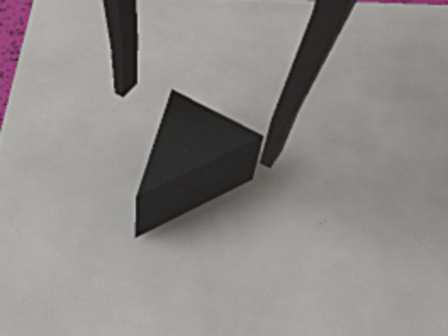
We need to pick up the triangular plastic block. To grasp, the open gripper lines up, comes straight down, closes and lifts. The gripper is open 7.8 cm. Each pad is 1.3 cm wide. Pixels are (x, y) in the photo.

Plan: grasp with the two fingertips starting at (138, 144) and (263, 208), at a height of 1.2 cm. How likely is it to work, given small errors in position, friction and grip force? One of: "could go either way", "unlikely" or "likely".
likely
